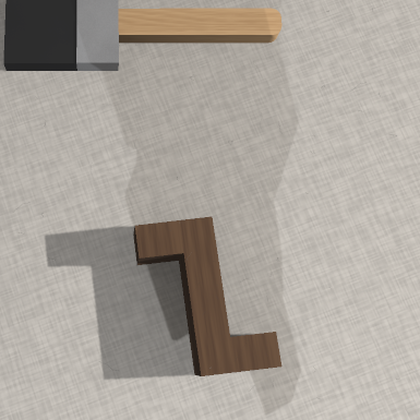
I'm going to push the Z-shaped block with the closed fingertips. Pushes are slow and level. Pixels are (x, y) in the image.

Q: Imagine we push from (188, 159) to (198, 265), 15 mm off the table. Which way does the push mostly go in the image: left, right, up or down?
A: down

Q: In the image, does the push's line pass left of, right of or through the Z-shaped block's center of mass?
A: Through it

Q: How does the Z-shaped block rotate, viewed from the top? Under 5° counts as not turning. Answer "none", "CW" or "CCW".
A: none
